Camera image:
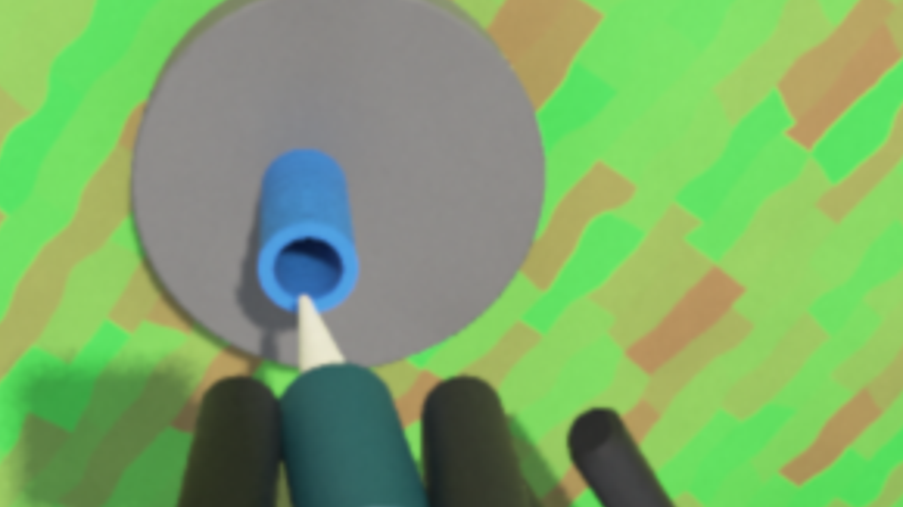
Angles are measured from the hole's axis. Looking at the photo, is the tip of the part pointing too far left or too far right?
It's pointing too far left.
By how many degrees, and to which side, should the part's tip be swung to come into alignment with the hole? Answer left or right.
6 degrees, right
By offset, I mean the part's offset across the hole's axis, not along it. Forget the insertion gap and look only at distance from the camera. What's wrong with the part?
Too far from the camera.
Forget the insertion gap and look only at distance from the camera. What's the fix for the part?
Move it toward the camera.
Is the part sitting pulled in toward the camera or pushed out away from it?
Pushed out away from the camera, 2 mm.
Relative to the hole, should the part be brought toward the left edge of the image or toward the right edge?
It should be brought toward the right edge.
